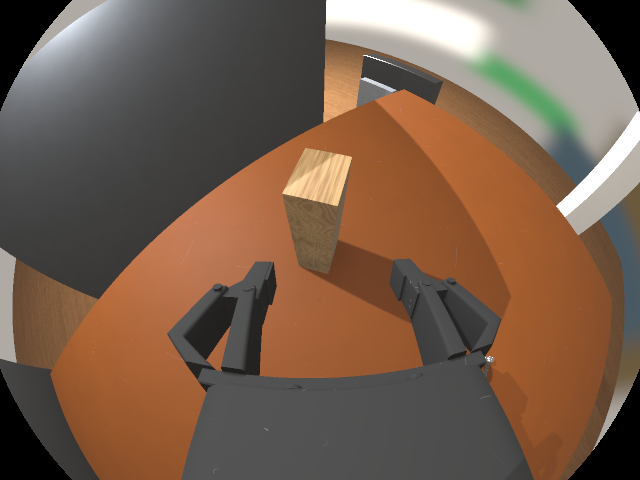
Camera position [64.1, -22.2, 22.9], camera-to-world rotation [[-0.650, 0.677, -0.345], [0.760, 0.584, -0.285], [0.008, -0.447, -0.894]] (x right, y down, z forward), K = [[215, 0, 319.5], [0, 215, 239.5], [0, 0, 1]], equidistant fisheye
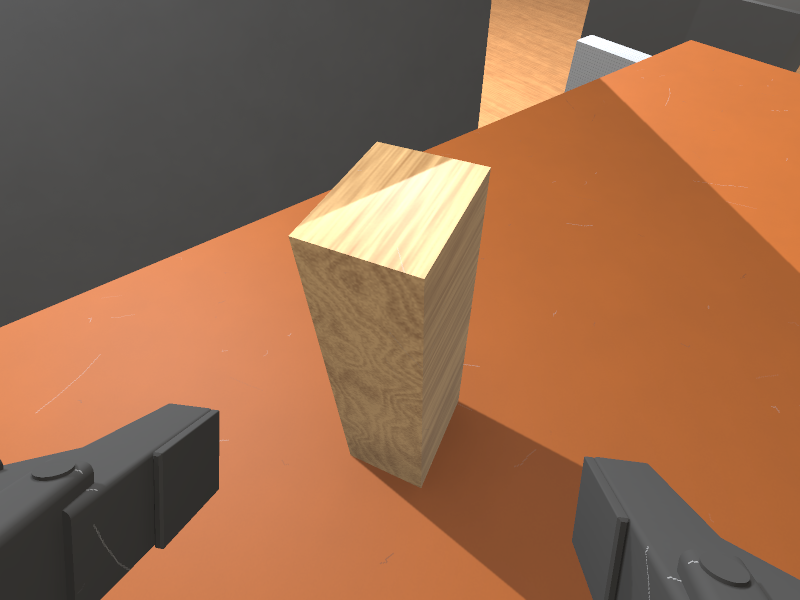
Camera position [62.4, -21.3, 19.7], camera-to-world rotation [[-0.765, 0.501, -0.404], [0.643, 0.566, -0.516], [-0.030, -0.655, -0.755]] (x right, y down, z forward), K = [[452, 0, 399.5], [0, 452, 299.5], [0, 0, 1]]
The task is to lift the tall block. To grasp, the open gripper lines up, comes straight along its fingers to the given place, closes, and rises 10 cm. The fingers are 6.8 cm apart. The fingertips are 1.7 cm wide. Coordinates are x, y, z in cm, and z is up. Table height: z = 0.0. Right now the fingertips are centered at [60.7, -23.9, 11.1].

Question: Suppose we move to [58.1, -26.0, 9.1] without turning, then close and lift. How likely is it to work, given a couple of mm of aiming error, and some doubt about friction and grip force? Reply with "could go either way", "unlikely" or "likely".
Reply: unlikely

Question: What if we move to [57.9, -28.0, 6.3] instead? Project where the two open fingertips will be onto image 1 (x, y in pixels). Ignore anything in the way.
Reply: [275, 238] and [353, 237]

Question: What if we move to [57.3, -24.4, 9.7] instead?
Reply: [309, 240] and [403, 238]

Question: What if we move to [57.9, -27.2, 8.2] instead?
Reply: [278, 233] and [364, 232]

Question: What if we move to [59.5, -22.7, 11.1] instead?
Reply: [304, 272] and [416, 268]
